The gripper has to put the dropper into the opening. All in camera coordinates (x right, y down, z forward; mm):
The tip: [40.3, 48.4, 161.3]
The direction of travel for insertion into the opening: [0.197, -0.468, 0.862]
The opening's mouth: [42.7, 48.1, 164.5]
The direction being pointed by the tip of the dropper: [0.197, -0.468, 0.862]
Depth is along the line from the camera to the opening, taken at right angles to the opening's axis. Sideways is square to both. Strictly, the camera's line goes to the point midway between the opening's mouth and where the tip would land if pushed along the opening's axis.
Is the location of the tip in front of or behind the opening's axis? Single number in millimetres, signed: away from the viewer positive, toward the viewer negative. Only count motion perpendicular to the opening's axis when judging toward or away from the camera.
-1.6

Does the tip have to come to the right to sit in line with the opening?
Yes

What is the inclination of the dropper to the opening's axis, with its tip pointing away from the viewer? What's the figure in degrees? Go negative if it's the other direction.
0
